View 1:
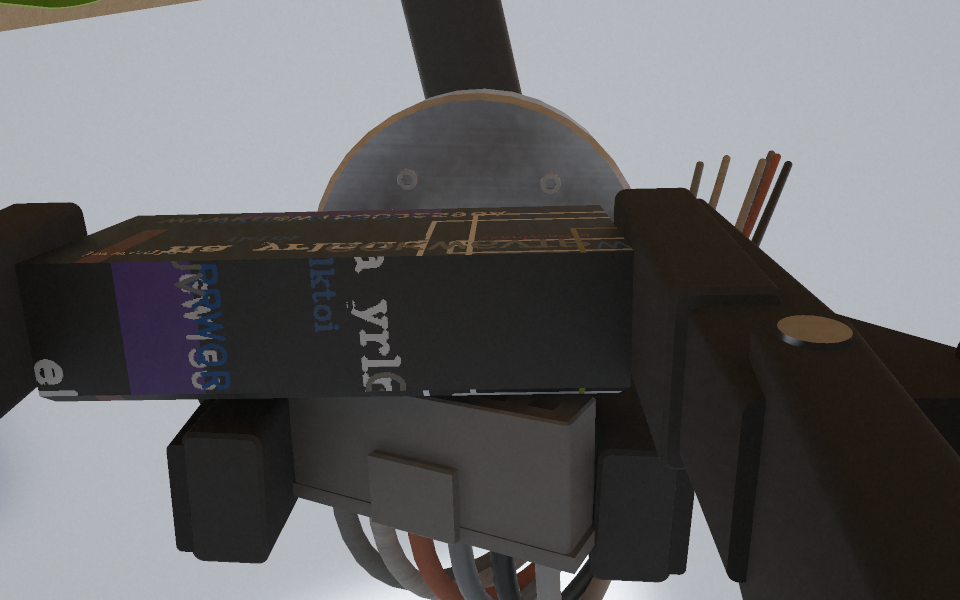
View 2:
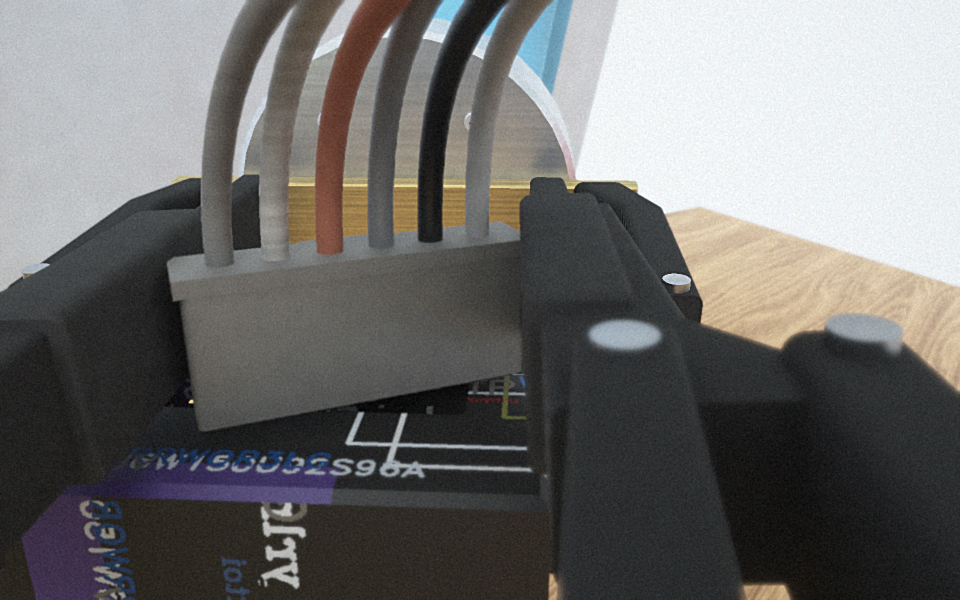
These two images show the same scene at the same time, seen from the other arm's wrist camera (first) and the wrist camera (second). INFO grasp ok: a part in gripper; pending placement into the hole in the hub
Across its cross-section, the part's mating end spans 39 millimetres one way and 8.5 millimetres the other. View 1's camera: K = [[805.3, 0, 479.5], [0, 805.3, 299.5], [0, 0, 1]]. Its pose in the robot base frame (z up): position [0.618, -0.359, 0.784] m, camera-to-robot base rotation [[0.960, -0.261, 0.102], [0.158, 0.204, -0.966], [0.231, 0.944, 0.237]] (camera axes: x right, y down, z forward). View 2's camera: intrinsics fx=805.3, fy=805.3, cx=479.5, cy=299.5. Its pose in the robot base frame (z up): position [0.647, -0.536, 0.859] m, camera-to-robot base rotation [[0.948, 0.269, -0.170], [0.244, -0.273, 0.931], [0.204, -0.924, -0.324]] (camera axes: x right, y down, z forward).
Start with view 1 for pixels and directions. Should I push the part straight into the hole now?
No. Twist the part 27° clockwise, as seen from its tail end. Move the part 7.1 mm left. Then slide it straight in.
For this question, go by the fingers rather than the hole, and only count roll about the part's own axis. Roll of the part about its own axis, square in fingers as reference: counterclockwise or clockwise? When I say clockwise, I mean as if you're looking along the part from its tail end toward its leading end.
counterclockwise
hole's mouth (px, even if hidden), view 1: (369, 373)
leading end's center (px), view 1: (430, 382)
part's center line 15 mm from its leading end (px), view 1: (436, 494)
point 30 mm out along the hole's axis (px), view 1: (385, 592)
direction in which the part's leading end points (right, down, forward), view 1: [-0.03, -0.96, -0.27]
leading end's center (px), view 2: (364, 387)
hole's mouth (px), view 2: (309, 393)
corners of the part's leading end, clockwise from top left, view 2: (192, 401), (495, 349), (523, 373), (199, 434)
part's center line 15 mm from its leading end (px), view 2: (357, 269)
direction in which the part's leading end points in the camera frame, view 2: [0.00, 0.94, 0.34]
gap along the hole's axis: 1.5 mm
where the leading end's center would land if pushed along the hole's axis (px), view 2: (364, 398)
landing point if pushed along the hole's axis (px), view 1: (430, 370)
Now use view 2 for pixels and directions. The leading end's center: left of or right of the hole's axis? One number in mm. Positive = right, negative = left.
6.7
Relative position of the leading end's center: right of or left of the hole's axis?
right
